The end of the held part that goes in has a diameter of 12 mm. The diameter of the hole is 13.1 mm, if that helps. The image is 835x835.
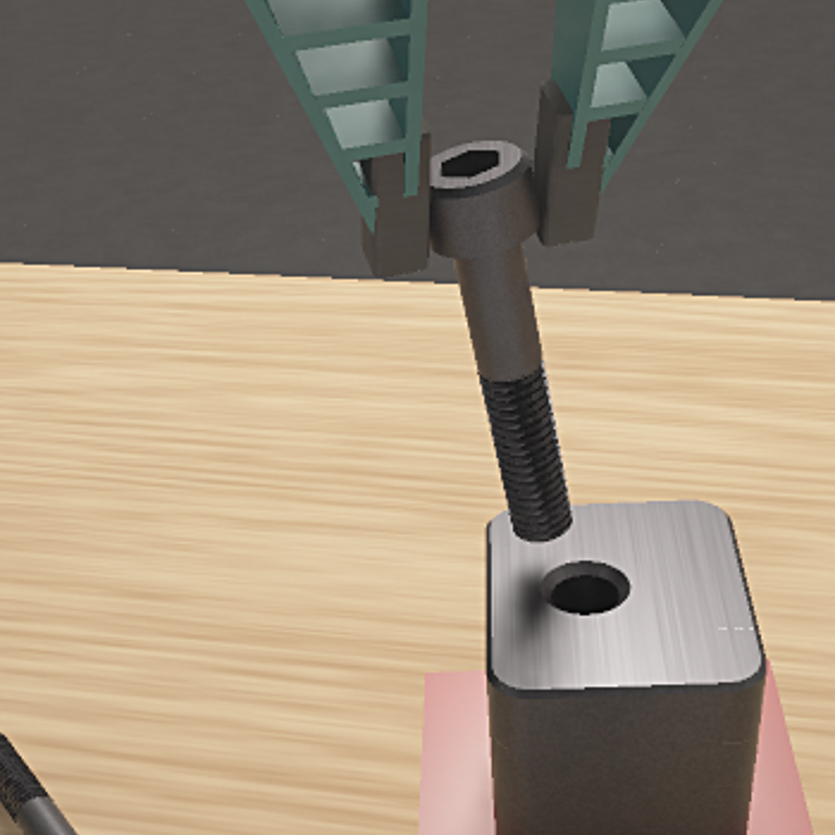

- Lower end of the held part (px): [543, 524]
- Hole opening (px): [585, 587]
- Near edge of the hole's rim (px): [586, 608]
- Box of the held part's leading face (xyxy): [513, 506, 572, 543]
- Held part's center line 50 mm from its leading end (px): [495, 288]
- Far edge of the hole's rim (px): [584, 566]
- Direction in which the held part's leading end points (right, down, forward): [0.20, 0.71, 0.68]
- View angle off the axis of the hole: 53 degrees
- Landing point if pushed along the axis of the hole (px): [543, 560]

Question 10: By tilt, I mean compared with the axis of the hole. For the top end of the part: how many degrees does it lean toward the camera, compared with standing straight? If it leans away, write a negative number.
+3°

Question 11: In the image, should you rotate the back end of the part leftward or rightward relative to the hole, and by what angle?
Rightward, 8°

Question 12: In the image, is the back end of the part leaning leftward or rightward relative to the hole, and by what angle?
Leftward, 8°

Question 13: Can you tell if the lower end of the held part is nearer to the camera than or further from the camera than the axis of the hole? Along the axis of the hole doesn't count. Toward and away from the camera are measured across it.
Further
